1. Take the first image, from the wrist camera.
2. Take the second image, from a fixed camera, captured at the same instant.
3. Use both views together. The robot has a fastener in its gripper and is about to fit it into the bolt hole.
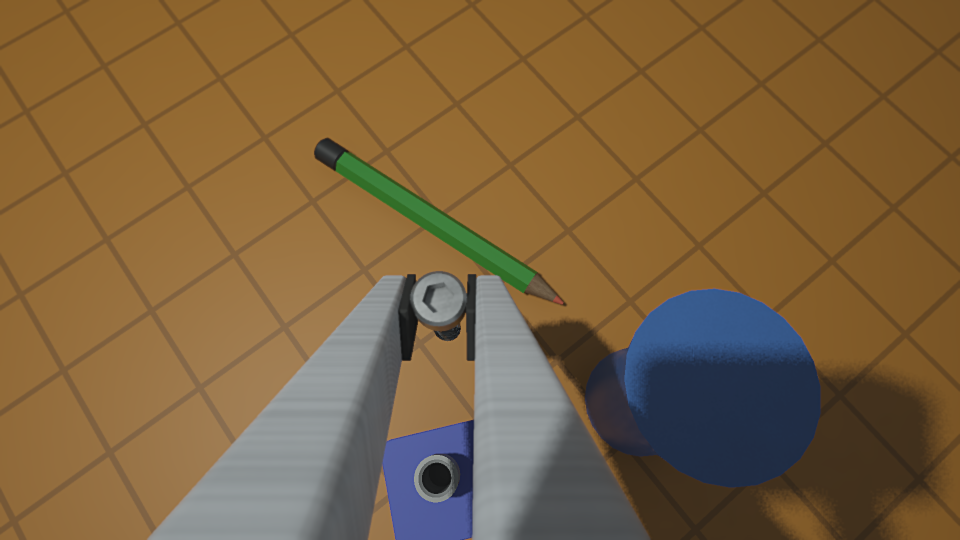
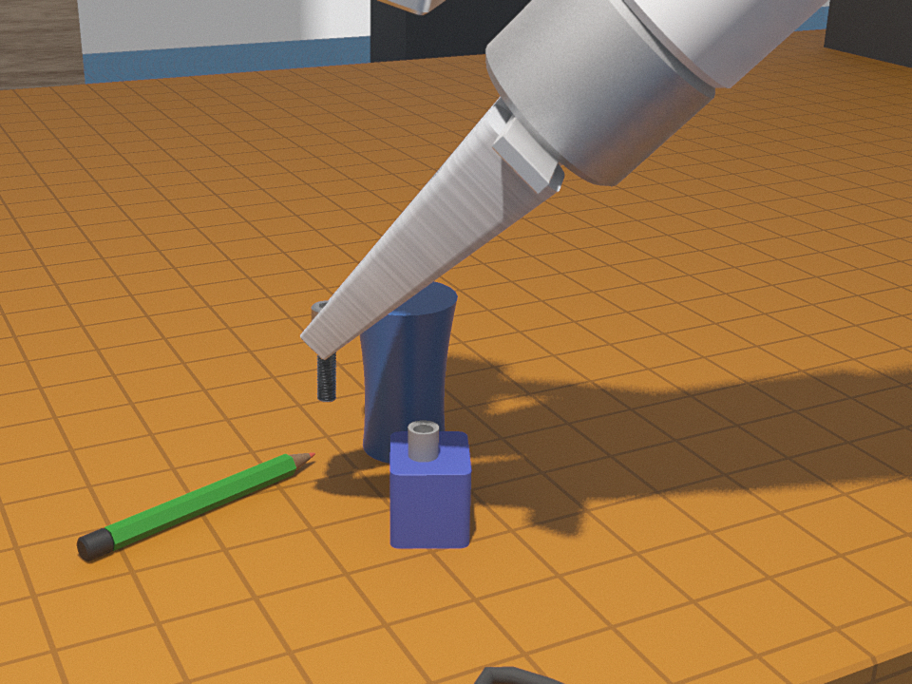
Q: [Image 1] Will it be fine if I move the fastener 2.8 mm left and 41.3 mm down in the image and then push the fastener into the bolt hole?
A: Yes. It's already straight, so go ahead.
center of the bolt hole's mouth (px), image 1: (436, 478)
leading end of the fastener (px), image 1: (447, 327)
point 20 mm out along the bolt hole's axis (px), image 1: (430, 484)
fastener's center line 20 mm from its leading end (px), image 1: (443, 315)
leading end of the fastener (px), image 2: (326, 398)
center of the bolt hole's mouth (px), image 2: (423, 427)
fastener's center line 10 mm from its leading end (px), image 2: (326, 376)
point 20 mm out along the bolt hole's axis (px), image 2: (424, 382)
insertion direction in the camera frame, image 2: [-0.02, 0.92, 0.39]
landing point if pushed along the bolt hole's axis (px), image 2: (327, 414)
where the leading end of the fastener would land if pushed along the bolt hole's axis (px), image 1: (448, 332)
